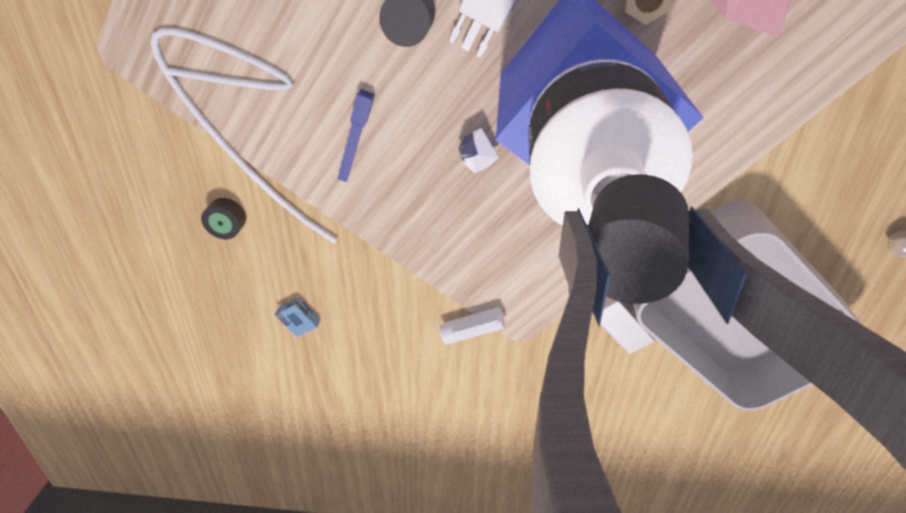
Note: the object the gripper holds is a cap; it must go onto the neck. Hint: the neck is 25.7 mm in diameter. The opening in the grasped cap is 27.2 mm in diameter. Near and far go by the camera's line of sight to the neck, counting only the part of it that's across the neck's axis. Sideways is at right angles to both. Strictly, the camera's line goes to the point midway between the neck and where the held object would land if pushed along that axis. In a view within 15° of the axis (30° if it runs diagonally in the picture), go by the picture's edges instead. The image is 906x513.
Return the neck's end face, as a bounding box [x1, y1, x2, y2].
[585, 167, 651, 224]
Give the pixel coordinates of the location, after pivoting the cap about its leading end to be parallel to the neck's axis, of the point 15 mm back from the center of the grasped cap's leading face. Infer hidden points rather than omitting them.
(648, 239)
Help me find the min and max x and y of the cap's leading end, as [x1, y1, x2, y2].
[592, 173, 689, 252]
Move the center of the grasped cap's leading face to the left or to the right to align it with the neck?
Left
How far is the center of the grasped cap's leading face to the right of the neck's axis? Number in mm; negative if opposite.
4.9
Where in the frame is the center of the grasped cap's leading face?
(639, 214)
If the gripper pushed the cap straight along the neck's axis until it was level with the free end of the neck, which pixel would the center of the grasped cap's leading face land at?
(624, 175)
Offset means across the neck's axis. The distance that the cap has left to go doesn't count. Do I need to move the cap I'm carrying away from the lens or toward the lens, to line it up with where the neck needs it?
I need to move it away from the lens.
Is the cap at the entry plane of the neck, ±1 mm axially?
No
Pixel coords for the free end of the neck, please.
(618, 197)
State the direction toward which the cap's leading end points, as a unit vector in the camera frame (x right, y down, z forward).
[0.33, -0.57, 0.75]
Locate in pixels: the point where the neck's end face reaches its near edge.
(608, 170)
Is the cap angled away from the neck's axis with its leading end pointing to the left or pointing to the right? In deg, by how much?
Right, 14°
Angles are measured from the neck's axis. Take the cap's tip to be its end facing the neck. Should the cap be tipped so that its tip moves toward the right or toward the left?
Its tip should move toward the left.
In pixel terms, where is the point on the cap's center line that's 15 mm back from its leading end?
(635, 239)
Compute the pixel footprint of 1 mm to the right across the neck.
2.7
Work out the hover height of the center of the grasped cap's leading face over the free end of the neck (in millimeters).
29.6 mm
